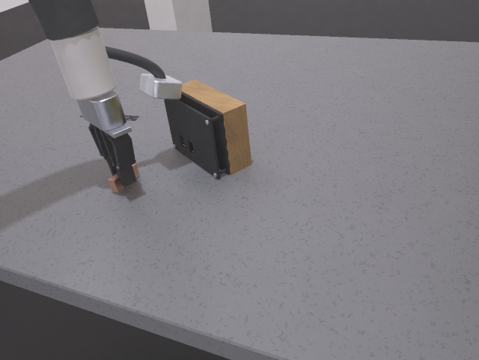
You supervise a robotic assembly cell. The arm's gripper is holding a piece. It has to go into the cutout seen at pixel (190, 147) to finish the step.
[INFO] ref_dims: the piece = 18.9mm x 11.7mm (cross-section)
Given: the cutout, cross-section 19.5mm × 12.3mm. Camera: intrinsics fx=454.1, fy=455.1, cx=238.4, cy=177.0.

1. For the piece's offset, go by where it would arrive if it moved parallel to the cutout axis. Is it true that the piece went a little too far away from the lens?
Yes

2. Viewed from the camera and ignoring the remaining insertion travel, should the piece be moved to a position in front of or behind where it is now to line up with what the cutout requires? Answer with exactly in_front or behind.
in_front

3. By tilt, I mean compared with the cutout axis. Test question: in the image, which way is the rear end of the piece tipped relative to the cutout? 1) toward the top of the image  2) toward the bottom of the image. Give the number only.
2

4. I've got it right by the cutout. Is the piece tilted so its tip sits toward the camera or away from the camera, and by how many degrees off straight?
Tip away from the camera, 22°
